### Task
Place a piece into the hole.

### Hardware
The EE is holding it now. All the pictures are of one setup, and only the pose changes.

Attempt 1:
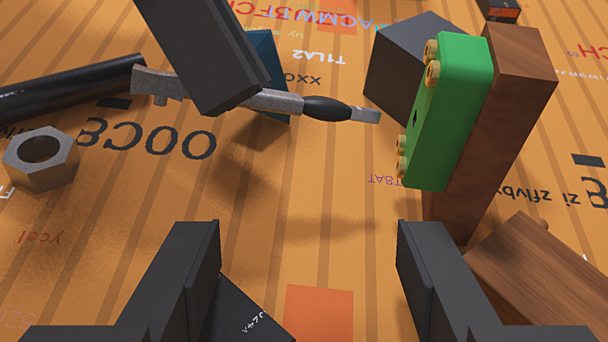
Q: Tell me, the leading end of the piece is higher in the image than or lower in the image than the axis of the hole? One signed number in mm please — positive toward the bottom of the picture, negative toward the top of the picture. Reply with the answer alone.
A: 1.0

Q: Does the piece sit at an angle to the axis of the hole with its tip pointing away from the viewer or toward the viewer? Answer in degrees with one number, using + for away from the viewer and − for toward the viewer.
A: 16

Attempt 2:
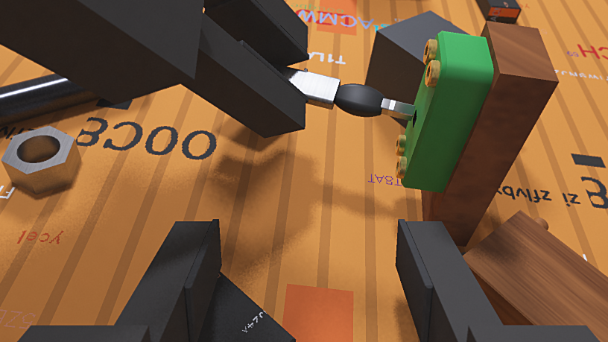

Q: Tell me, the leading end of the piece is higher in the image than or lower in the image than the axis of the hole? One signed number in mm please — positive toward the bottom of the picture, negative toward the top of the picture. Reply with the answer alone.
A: -1.5

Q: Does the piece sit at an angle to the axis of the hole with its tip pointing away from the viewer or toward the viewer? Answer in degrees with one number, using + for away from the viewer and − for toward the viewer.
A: -9

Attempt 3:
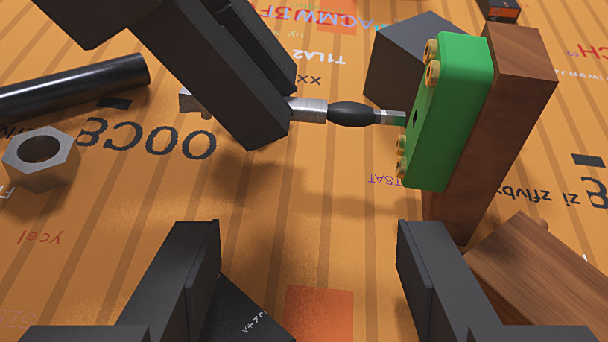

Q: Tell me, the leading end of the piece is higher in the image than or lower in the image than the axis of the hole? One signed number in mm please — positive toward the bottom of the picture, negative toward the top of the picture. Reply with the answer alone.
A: 0.5

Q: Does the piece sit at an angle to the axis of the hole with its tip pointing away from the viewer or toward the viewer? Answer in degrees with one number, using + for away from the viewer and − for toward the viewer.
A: 1

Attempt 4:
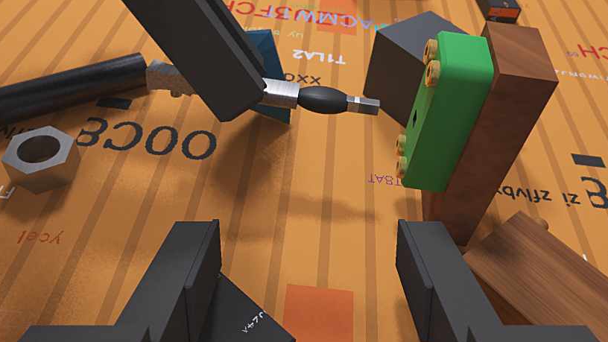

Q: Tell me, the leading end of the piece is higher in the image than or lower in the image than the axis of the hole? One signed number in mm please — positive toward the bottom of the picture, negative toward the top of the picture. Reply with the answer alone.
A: -1.5

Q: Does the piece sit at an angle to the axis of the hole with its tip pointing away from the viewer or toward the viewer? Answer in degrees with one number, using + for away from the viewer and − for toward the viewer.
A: 0

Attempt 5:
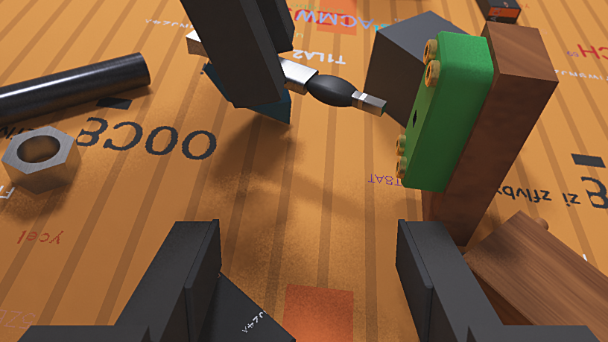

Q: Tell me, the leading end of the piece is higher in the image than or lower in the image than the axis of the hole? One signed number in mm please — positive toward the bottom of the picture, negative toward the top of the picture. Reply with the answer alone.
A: -1.4

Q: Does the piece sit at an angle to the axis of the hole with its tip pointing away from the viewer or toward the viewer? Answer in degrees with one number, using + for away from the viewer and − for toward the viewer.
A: -20

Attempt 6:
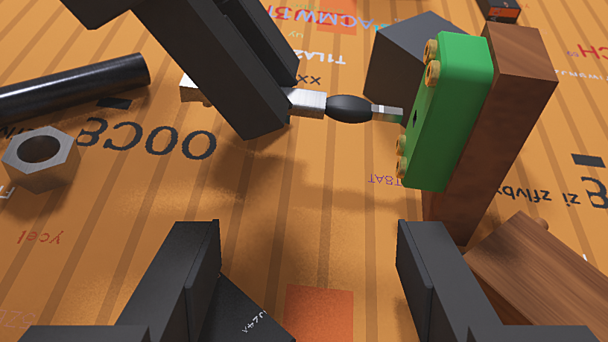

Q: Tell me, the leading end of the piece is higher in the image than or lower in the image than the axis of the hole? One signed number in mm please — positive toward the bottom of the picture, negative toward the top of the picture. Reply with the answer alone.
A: -0.2

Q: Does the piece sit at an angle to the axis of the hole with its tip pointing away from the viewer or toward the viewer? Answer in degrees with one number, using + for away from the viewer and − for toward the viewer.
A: 1

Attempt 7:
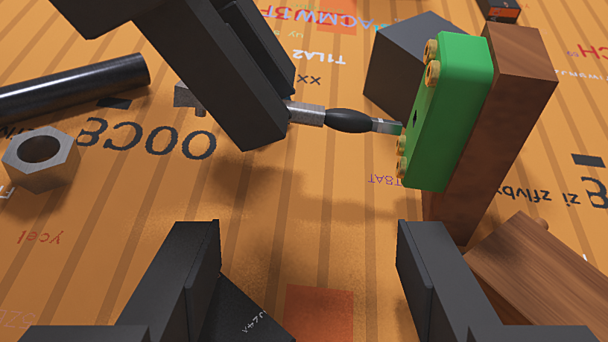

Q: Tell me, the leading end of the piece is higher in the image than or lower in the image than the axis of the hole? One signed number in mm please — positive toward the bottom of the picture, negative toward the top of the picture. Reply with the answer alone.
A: 3.6

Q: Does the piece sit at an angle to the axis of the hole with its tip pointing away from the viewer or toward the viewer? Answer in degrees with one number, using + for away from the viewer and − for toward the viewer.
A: 4

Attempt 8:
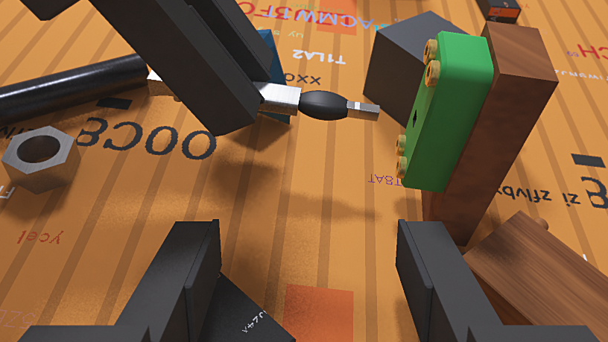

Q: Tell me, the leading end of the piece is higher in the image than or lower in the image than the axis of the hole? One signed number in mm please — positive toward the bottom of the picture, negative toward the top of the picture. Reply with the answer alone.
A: 0.0

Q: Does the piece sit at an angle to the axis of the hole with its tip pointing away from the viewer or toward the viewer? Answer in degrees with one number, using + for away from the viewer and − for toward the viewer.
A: 0
